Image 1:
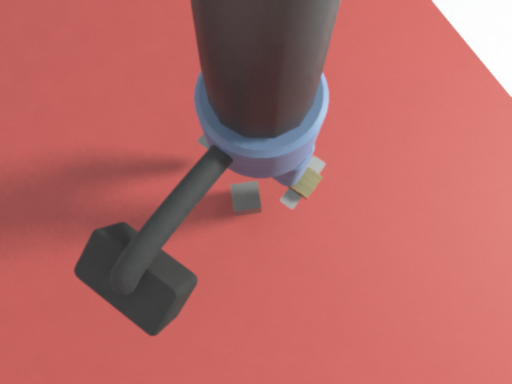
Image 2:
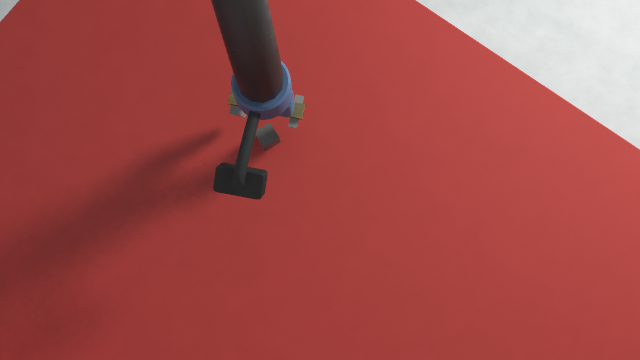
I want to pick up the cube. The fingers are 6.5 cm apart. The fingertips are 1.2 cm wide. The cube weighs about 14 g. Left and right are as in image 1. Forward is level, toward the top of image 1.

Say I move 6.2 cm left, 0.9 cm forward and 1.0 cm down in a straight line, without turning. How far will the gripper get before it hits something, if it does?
About 2.4 cm
